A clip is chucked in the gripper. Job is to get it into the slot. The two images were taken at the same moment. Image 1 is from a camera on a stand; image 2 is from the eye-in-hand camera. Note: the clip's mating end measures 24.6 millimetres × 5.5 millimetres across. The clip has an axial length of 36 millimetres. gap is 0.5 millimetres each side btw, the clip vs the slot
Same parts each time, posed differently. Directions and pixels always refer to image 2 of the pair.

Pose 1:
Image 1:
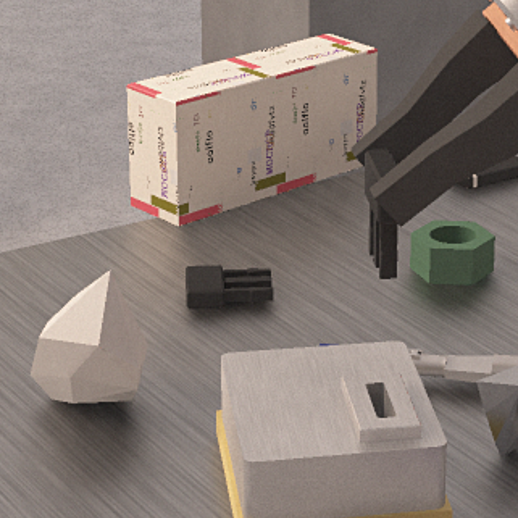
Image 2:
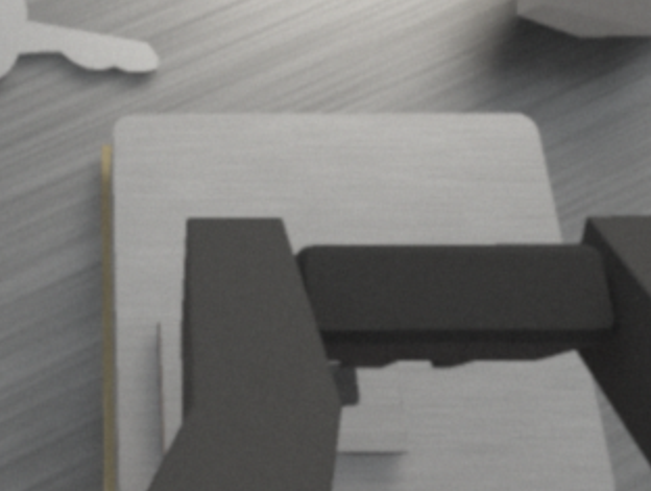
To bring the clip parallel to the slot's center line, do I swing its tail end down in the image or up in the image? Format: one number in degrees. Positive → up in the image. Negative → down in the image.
0.0
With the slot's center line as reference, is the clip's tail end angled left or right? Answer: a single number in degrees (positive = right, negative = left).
0.0
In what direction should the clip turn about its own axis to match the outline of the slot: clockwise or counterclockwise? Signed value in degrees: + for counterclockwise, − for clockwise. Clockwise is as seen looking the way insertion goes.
0.0
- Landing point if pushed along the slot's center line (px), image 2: (280, 385)

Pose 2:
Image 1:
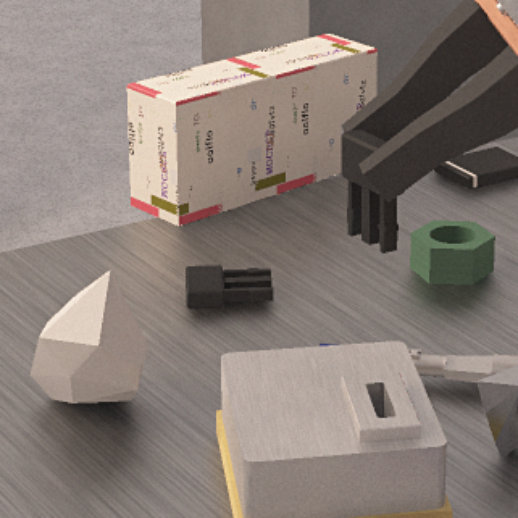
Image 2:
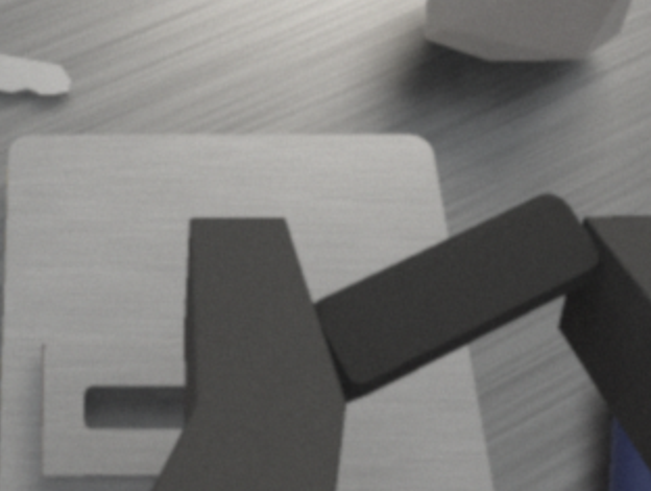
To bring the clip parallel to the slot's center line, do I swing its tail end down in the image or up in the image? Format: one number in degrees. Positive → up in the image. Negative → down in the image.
0.1
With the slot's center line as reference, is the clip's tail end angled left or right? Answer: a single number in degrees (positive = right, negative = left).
2.7
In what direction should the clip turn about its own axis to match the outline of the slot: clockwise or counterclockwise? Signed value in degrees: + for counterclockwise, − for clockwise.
-23.7
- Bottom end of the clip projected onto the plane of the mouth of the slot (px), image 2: (267, 402)
